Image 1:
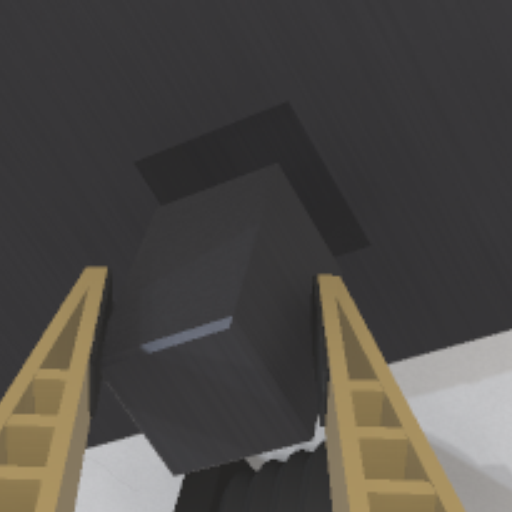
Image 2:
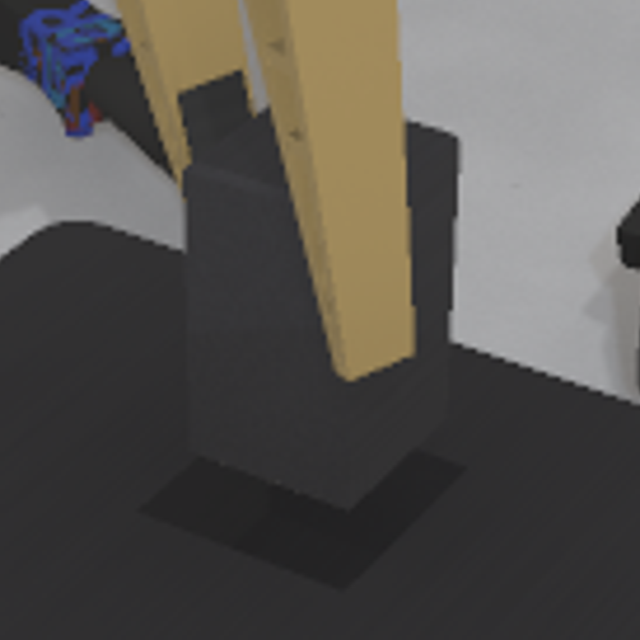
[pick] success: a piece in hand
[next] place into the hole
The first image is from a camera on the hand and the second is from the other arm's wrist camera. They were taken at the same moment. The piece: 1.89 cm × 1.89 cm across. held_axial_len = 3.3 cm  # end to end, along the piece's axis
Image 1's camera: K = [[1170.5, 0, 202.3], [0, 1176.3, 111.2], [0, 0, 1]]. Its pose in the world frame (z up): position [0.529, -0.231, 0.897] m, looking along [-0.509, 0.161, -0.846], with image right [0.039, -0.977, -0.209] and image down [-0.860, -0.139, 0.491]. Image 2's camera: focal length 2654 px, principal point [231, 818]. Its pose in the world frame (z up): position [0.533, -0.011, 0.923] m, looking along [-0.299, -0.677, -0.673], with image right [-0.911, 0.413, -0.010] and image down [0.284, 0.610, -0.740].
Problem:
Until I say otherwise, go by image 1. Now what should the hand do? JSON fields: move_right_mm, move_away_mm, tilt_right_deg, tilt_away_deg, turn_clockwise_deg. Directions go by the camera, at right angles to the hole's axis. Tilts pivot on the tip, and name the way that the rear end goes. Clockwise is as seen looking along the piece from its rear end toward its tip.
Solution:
{"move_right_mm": -1.2, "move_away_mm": -1.8, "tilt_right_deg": 0, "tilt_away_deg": 0, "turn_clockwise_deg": 0}

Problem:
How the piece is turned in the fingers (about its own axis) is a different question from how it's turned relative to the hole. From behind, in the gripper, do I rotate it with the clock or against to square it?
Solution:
with

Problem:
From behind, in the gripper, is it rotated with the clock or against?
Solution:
against
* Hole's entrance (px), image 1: [251, 203]
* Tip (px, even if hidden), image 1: [250, 236]
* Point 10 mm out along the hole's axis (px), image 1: [238, 246]
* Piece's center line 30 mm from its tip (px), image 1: [205, 388]
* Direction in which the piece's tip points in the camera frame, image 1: [0.21, -0.49, 0.85]
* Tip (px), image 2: [319, 440]
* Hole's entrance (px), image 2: [304, 489]
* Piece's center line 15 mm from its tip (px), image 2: [320, 312]
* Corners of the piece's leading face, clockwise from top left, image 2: [200, 455], [292, 375], [435, 425], [347, 510]
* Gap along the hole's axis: 4.9 mm
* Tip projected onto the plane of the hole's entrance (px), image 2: [318, 480]
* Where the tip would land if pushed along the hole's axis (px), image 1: [256, 216]

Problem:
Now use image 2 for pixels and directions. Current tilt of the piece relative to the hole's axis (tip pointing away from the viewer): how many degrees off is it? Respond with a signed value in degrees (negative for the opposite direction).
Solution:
0

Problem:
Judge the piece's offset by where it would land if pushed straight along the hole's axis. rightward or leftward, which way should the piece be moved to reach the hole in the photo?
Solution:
leftward

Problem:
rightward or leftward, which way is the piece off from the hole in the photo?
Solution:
rightward
